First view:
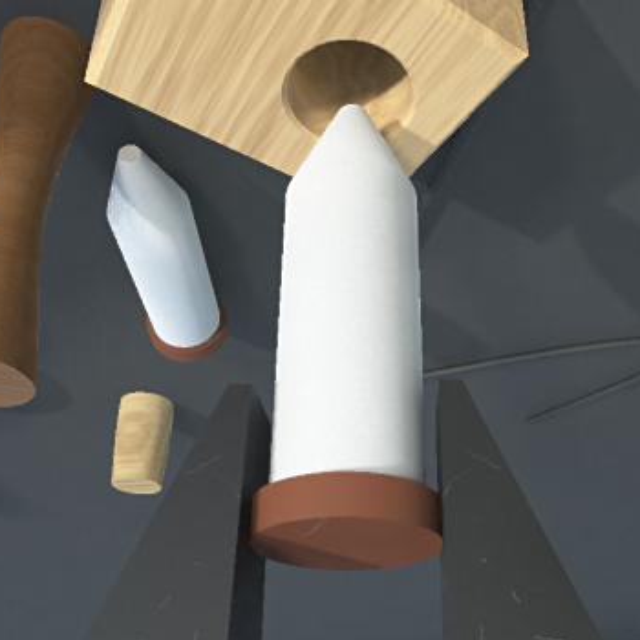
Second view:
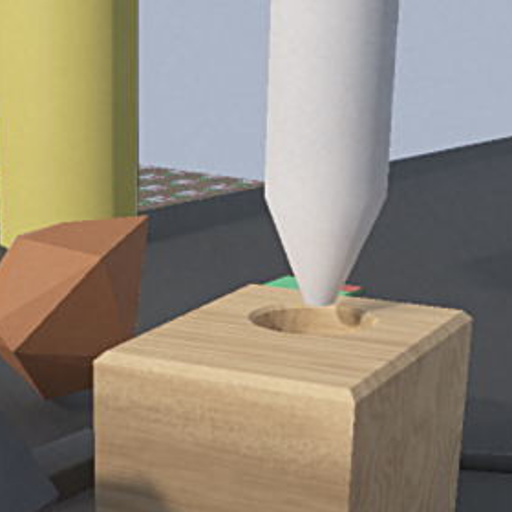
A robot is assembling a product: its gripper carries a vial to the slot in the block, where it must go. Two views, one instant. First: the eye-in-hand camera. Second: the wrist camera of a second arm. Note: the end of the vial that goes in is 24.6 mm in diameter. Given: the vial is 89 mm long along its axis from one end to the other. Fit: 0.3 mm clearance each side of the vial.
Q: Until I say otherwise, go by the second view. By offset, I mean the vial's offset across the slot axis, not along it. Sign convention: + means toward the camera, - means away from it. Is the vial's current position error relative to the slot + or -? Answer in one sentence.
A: The error is -.
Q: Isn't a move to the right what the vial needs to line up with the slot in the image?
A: No
